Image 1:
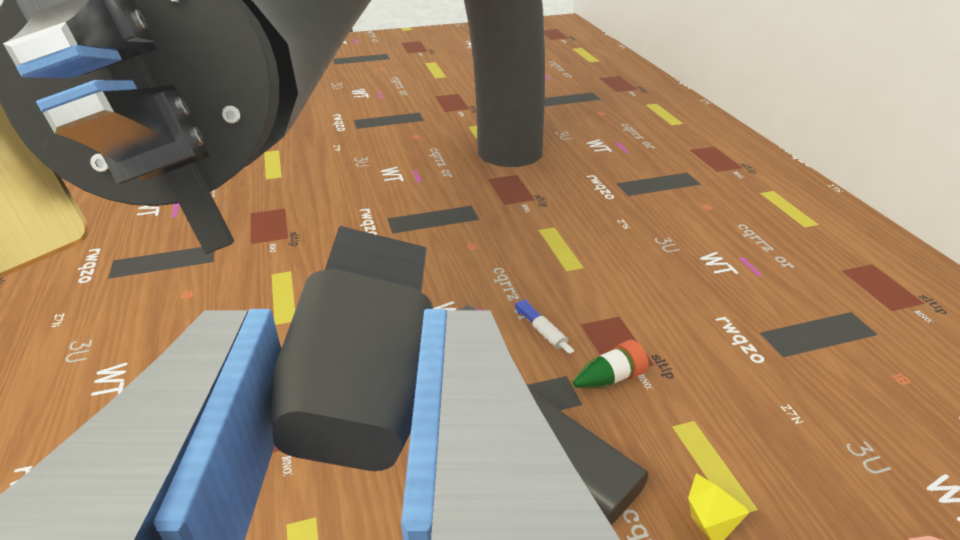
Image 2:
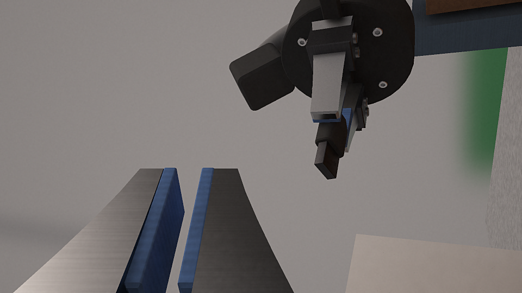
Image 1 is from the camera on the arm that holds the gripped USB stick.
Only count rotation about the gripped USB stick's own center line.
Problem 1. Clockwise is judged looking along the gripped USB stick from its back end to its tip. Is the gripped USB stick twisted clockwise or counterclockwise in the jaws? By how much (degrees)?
Clockwise, 17°
